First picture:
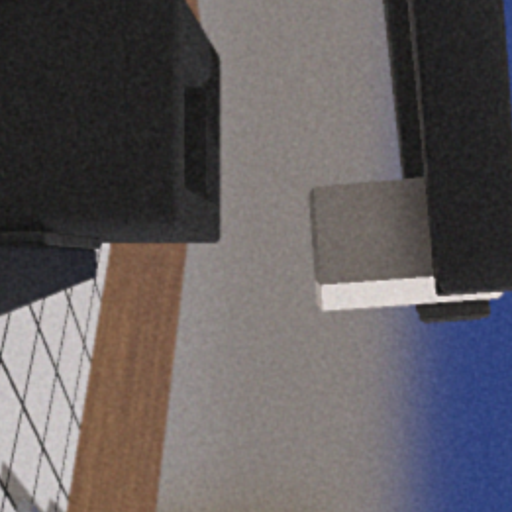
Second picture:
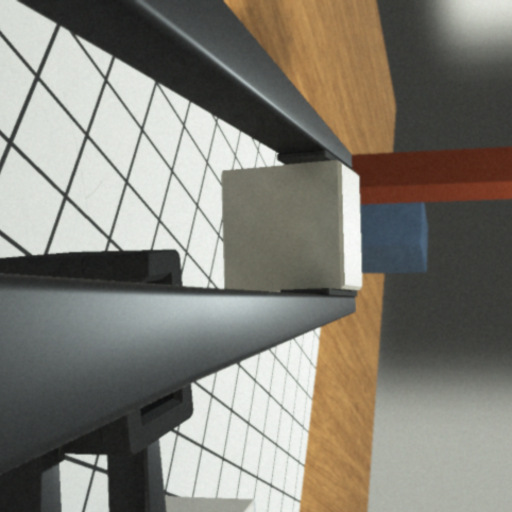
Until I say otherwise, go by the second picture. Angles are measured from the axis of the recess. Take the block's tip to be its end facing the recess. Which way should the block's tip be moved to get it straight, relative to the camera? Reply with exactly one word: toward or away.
toward
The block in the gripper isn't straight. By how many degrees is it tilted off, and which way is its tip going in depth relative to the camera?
4°, tip away from the camera
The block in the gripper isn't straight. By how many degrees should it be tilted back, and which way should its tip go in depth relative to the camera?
4°, tip toward the camera
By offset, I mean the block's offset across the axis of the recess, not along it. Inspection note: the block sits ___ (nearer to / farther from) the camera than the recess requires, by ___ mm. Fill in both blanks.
Farther from, 11.2 mm
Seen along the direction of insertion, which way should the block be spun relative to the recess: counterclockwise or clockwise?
It should be spun counterclockwise.
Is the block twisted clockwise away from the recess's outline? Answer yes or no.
Yes
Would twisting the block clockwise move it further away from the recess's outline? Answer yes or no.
Yes
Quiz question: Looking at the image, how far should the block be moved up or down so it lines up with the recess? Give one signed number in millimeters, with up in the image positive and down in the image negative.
-22.0 mm
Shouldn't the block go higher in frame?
No
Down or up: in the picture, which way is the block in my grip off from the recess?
up
